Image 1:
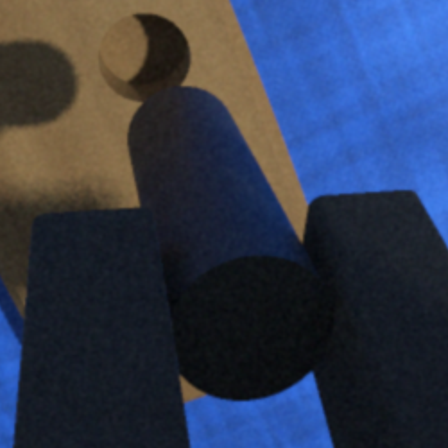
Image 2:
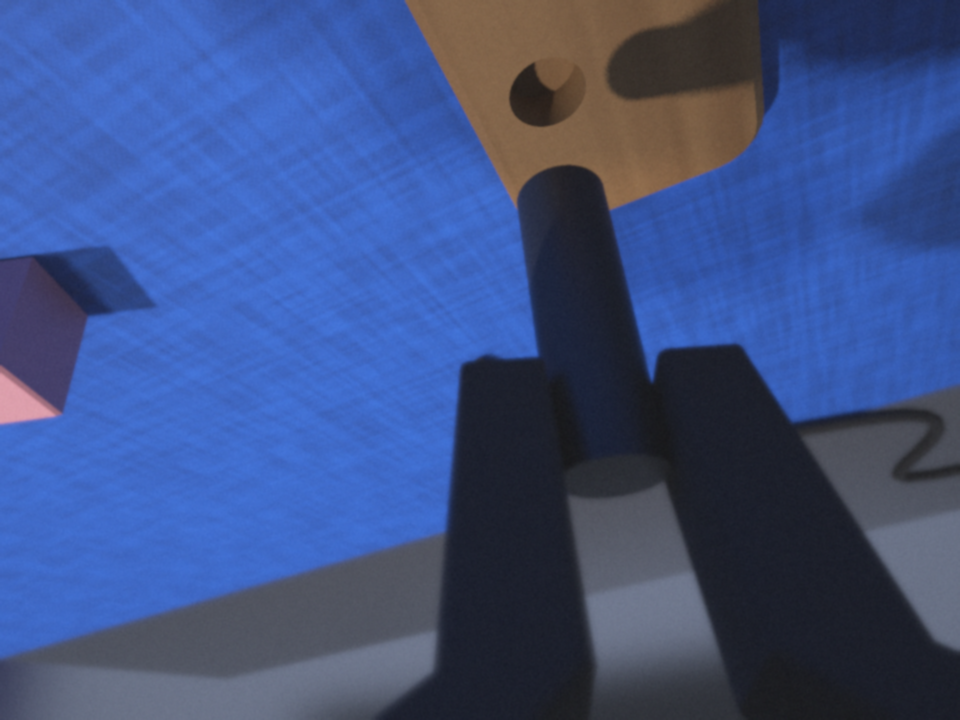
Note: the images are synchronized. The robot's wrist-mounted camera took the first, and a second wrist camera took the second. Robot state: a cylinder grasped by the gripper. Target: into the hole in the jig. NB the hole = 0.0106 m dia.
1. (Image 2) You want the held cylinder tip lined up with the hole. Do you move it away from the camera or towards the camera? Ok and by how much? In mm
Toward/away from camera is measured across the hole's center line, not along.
Away, 2.3 mm
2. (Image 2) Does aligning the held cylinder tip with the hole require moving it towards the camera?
No
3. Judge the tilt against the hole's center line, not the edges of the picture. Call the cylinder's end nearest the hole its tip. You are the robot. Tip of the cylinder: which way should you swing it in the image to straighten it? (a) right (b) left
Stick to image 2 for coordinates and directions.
b
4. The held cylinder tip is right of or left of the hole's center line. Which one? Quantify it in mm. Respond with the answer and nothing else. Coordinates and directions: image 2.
Left, 2.1 mm
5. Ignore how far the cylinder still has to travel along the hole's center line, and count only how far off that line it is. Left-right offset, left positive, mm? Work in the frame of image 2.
2.1 mm
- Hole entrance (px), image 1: (144, 58)
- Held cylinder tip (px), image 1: (181, 138)
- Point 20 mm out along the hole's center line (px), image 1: (151, 115)
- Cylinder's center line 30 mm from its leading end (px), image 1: (239, 297)
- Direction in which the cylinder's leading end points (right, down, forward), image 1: [0.01, -0.40, 0.92]
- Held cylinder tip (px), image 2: (560, 199)
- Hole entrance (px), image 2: (547, 93)
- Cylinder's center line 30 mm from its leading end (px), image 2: (605, 434)
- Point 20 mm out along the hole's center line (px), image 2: (578, 195)
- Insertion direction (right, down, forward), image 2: [-0.12, -0.83, 0.55]
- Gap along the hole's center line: 22.0 mm
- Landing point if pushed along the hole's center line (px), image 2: (528, 85)
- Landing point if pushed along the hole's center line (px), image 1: (168, 70)
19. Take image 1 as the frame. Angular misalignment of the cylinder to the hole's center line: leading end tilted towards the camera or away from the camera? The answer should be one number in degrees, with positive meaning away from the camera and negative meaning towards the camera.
1
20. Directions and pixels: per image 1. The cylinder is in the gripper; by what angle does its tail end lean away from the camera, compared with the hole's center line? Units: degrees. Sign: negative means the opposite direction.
-1
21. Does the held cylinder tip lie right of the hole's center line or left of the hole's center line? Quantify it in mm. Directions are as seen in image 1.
Right, 2.4 mm
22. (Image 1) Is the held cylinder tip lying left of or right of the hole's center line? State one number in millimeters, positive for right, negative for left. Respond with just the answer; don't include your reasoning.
2.4
